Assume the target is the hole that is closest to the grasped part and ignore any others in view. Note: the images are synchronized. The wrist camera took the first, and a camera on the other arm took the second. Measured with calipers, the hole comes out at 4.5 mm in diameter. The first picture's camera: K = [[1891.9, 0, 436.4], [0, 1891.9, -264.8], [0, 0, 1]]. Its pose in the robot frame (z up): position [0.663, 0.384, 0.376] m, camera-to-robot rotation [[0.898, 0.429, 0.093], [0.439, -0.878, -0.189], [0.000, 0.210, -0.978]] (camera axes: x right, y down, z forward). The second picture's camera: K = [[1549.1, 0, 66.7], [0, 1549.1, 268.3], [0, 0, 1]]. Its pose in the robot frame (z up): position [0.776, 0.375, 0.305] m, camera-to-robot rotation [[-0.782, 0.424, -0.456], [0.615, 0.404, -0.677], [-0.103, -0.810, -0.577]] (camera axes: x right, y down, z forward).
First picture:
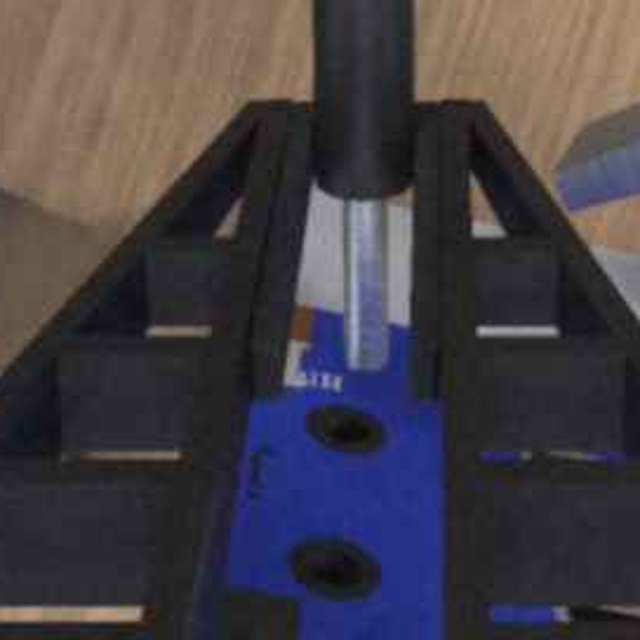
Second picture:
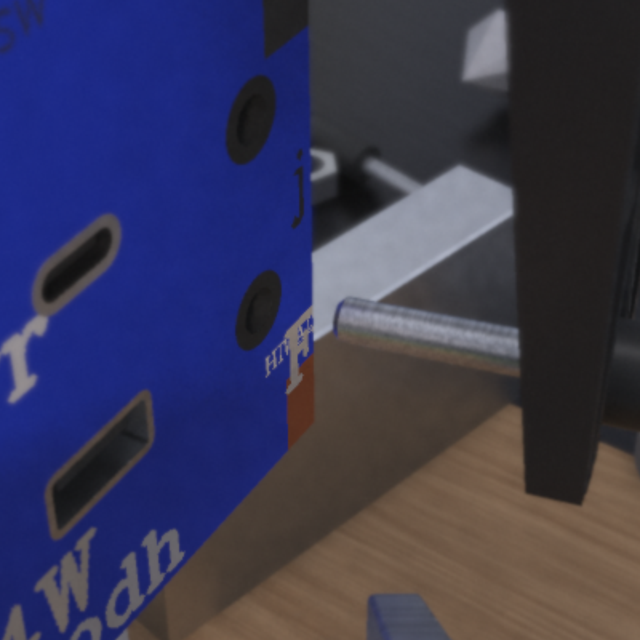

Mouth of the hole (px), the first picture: (345, 429)
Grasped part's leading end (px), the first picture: (366, 364)
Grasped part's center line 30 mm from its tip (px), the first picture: (363, 50)
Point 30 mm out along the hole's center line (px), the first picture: (414, 132)
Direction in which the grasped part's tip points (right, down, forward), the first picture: [0.00, 0.98, 0.21]
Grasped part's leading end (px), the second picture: (337, 317)
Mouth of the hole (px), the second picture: (258, 310)
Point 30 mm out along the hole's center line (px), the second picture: (575, 424)
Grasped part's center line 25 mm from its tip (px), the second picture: (638, 375)
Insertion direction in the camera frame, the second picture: [-0.78, -0.29, 0.55]
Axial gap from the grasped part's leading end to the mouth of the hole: 8.4 mm
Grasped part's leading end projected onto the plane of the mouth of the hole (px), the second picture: (256, 288)
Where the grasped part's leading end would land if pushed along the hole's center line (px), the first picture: (347, 446)
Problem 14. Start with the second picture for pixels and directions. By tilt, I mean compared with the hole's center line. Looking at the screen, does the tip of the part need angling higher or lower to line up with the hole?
Higher
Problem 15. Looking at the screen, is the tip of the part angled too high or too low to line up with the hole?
Too low
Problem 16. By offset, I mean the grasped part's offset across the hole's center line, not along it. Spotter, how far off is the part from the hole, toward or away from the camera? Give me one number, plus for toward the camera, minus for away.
+2.0 mm
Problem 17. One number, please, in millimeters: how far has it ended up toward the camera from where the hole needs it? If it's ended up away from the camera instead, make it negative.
+2.0 mm
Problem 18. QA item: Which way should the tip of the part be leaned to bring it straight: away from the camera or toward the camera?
The tip should be leaned 9° away from the camera.
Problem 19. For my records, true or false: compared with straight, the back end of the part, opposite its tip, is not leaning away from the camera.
False
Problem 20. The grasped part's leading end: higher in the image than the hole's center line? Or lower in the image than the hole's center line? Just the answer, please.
Higher
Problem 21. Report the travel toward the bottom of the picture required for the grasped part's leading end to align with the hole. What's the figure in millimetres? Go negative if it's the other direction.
1.8
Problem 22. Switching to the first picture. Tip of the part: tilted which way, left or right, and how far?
12° to the right
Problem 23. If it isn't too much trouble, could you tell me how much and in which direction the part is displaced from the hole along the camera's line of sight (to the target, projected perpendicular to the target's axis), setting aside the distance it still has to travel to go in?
2.6 mm toward the camera
